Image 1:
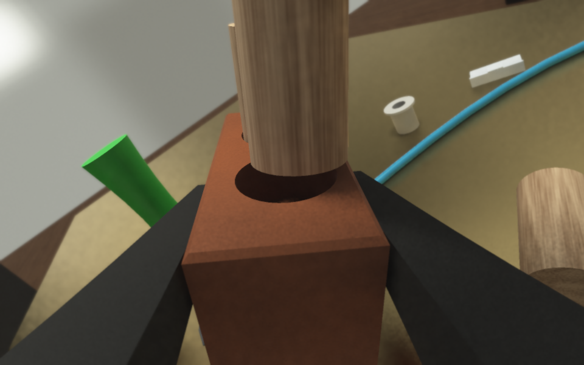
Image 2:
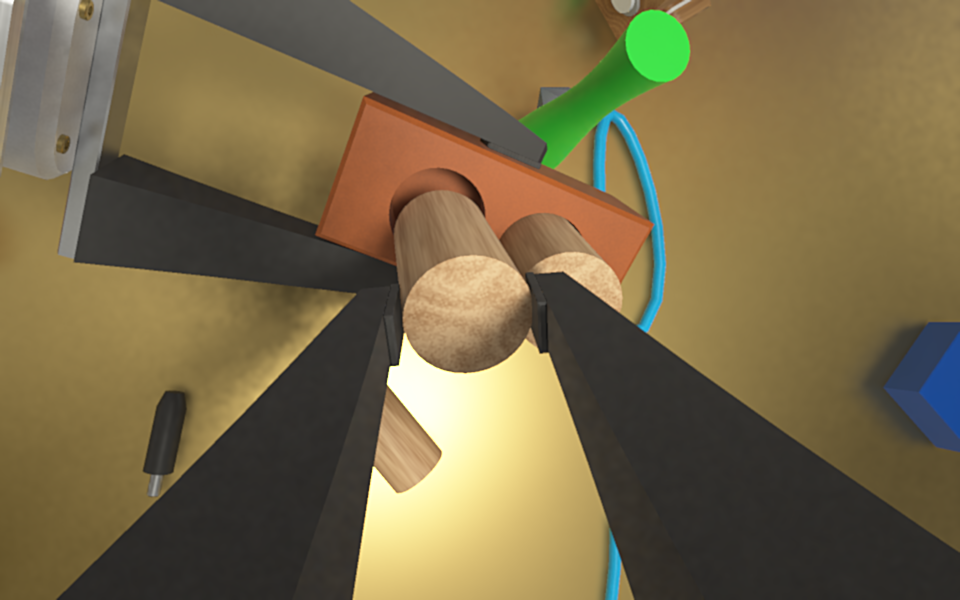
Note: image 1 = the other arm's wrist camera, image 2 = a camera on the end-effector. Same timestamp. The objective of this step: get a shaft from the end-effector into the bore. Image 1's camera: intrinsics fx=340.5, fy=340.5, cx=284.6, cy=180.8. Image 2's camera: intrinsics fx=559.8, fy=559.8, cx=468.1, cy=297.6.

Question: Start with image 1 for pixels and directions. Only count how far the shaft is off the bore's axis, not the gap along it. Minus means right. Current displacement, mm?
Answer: -4.4 mm
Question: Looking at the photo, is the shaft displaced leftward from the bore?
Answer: No
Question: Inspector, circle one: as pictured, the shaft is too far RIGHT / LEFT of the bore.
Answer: Right
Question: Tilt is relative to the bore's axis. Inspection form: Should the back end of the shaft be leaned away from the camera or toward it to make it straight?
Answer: The back end should be leaned 5.6° toward the camera.
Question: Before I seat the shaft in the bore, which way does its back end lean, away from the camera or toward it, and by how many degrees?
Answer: Away from the camera, by 5.6 degrees.
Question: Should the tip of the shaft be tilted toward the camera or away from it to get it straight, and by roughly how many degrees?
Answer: Away from the camera, 5.6°
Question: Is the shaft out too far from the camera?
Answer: Yes
